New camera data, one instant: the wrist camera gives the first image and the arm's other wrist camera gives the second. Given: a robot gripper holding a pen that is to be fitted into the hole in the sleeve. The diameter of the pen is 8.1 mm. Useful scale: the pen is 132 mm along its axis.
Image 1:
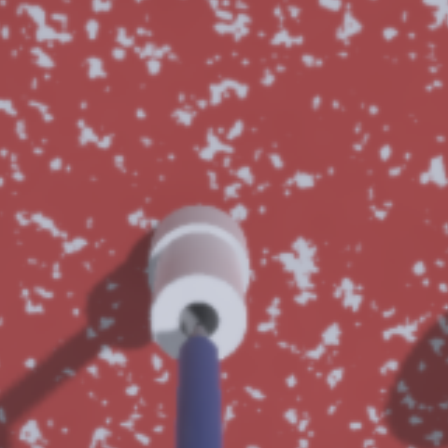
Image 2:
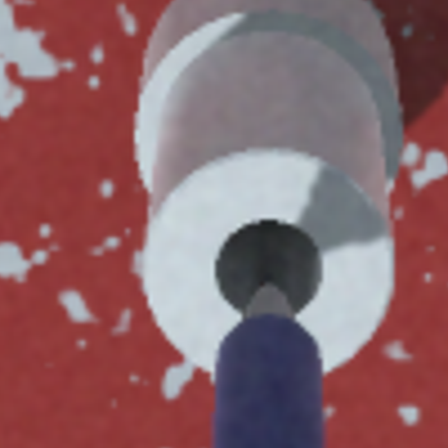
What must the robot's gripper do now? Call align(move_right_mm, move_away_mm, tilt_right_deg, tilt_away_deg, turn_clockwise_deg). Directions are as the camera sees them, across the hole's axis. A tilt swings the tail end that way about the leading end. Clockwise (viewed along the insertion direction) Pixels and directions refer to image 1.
align(0.0, 0.0, 0, 0, 0)
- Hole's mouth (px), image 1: (198, 320)
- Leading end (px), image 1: (198, 323)
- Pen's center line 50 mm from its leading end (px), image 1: (198, 417)
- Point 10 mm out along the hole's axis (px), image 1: (198, 336)
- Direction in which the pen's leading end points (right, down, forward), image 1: [0.00, -0.36, 0.93]
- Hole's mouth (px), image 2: (269, 270)
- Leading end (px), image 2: (268, 278)
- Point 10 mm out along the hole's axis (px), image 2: (269, 314)
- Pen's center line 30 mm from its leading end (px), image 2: (268, 420)
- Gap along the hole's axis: 1.9 mm
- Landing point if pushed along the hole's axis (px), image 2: (268, 270)
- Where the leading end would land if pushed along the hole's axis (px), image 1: (198, 320)
